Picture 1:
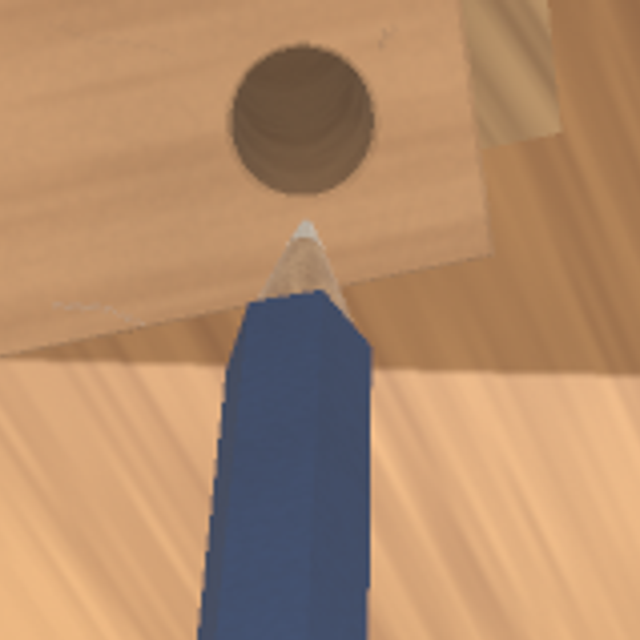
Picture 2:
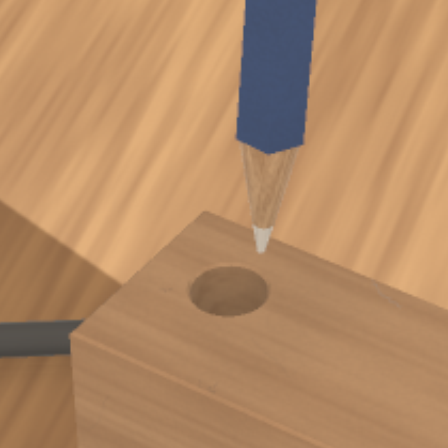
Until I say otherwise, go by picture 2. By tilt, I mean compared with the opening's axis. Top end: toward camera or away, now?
toward
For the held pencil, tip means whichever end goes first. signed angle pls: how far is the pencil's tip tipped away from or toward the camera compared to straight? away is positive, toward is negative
+4°
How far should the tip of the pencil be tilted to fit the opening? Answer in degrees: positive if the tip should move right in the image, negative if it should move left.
+4°
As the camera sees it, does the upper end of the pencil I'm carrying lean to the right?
Yes
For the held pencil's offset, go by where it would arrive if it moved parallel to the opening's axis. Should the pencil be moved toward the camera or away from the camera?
toward the camera
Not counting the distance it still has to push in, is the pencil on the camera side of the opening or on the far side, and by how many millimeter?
On the far side, 4.3 mm.
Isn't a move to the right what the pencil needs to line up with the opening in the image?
No
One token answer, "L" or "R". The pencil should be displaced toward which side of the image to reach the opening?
L
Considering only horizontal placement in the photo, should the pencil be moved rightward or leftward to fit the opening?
It should be moved leftward.
